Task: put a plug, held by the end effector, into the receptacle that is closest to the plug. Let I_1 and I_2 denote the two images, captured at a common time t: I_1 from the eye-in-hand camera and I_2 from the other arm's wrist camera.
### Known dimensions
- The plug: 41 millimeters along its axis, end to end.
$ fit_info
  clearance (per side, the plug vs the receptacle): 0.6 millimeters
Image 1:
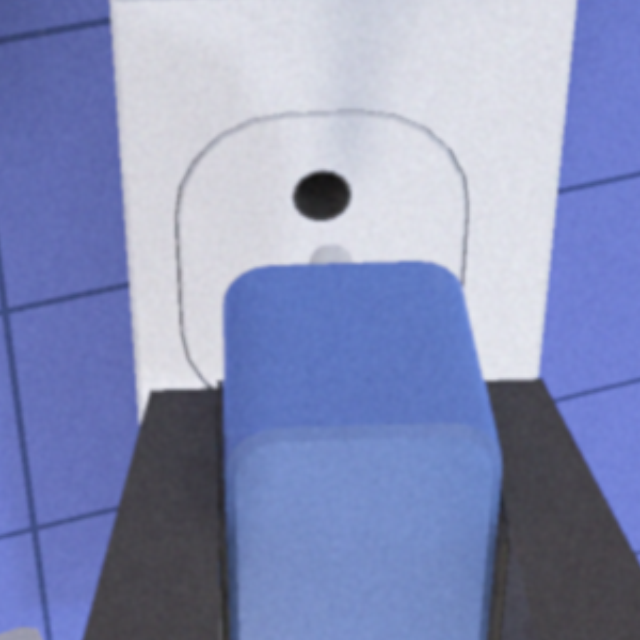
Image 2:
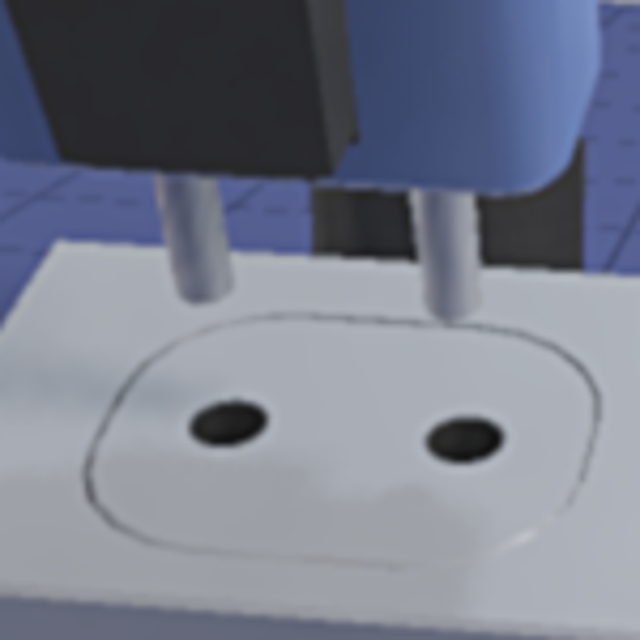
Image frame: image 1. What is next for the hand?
It's lined up and straight, so guide it straight in.

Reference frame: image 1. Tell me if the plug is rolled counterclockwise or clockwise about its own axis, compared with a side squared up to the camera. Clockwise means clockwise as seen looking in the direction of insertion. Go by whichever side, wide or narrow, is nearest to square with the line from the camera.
clockwise
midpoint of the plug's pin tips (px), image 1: x=329, y=337
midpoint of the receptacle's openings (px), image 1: x=321, y=271
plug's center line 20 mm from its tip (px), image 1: x=342, y=459
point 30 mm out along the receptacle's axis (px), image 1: x=341, y=443
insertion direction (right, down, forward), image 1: [-0.01, -0.60, 0.80]
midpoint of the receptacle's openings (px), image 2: x=346, y=431
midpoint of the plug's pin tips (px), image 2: x=329, y=301
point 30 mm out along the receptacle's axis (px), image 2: x=298, y=90
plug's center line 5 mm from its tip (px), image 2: x=321, y=244
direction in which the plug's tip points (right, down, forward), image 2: [0.00, 0.77, 0.64]
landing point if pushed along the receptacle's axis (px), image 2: x=347, y=431
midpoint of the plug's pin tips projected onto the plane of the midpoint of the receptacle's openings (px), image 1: x=321, y=272
